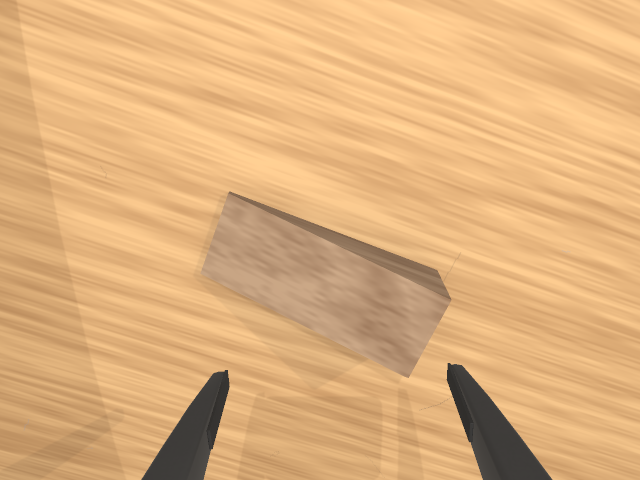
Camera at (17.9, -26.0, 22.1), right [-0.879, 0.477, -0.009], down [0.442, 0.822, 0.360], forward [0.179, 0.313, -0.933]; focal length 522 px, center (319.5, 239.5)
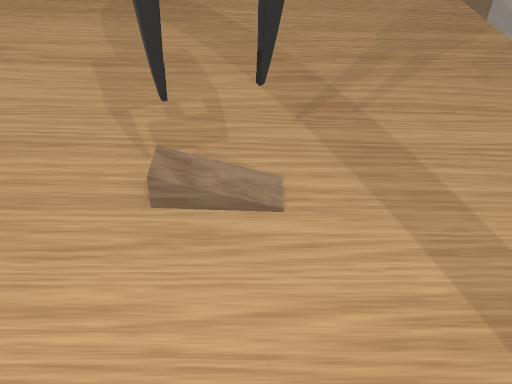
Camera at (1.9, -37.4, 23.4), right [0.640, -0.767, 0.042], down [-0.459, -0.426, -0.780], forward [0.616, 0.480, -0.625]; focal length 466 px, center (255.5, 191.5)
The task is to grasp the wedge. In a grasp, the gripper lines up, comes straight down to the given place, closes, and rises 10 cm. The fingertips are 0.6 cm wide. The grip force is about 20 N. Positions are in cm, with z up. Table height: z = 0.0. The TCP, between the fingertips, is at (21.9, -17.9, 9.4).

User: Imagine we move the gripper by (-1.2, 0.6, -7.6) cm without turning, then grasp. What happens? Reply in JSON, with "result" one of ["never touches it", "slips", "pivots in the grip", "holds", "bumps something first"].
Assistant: {"result": "slips"}
